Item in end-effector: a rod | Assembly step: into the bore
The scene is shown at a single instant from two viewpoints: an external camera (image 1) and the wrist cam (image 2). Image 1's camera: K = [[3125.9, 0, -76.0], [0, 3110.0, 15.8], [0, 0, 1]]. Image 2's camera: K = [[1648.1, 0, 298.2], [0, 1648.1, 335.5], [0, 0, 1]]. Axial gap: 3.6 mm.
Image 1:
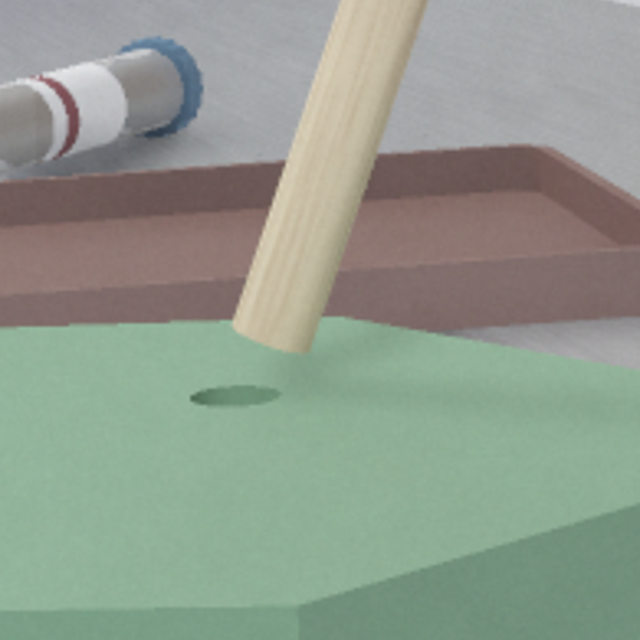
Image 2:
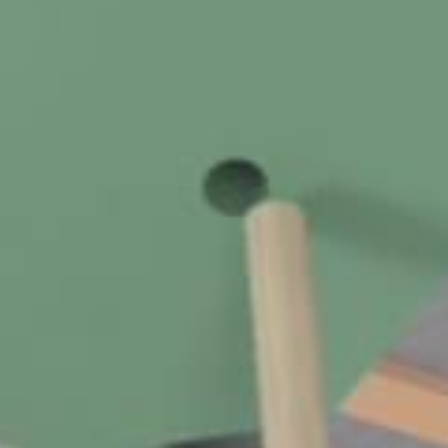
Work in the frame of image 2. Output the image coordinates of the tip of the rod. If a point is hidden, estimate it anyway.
(274, 220)

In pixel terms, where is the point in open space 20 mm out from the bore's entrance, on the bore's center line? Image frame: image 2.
(229, 288)

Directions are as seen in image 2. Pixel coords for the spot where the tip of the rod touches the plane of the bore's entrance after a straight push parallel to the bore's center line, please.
(275, 203)

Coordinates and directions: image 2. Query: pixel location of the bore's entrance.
(236, 188)

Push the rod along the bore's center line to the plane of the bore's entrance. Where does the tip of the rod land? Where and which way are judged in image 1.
(273, 384)

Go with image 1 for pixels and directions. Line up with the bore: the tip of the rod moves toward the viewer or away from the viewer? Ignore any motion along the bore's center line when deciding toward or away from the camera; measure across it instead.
toward

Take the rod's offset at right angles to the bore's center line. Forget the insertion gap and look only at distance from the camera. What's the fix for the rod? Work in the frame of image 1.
Move it toward the camera.

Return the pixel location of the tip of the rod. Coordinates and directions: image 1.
(270, 337)

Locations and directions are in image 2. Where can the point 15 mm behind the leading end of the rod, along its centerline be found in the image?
(286, 338)

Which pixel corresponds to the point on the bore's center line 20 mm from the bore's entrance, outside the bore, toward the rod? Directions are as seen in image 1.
(220, 132)

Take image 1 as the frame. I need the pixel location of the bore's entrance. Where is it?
(235, 396)

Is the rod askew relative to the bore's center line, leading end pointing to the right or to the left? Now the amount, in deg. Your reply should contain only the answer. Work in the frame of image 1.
21° left

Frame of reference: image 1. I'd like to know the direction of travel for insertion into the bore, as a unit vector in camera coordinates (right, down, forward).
[0.07, 0.99, 0.10]

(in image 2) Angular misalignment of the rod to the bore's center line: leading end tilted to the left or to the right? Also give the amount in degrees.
6° left

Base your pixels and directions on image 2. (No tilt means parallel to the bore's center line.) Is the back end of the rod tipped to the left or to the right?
right
